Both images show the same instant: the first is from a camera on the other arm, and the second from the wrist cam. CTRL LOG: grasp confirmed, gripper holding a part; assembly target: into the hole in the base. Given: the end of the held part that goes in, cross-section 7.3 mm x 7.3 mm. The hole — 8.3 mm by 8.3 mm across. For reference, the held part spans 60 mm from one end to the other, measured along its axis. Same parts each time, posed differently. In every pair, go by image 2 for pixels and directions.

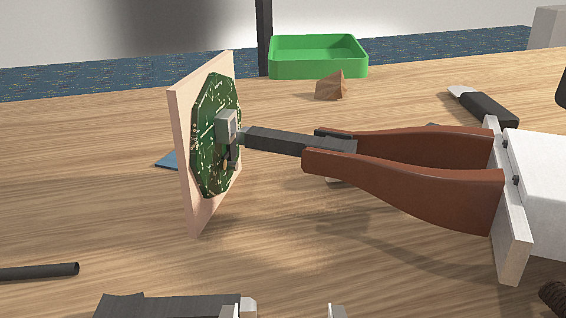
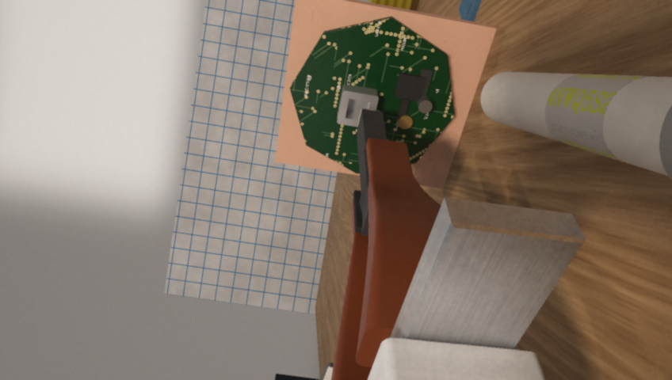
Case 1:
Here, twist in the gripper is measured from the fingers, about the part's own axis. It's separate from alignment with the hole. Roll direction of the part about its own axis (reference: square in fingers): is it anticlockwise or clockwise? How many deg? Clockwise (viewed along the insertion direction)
0 deg
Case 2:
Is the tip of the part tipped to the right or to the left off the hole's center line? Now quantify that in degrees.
1 deg left
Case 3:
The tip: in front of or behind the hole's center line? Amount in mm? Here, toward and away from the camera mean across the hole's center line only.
1.1 mm behind
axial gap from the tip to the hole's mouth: 2.0 mm

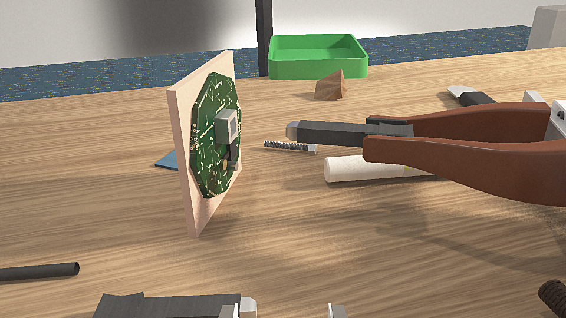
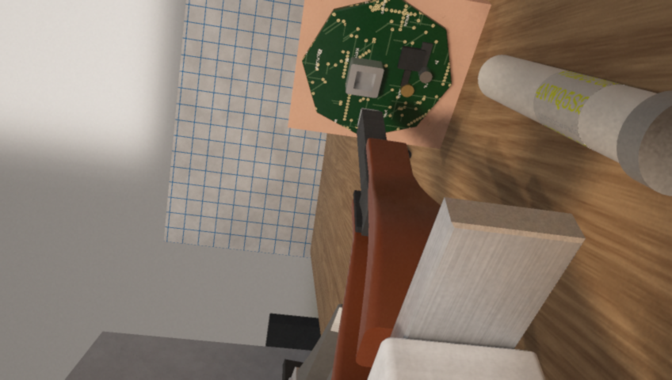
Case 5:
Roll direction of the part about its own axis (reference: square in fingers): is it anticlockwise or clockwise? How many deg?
0 deg
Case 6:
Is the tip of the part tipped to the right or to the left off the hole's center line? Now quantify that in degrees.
0 deg
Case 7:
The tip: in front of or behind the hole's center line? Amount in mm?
0.0 mm
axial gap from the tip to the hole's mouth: 27.7 mm
